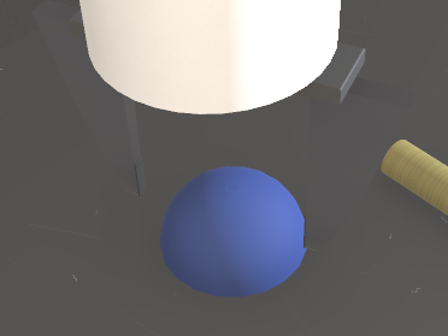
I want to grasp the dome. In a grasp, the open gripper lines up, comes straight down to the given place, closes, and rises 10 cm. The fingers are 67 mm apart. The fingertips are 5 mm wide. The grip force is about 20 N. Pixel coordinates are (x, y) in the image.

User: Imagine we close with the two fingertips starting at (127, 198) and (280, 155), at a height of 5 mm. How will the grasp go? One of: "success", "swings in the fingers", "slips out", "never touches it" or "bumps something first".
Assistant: never touches it
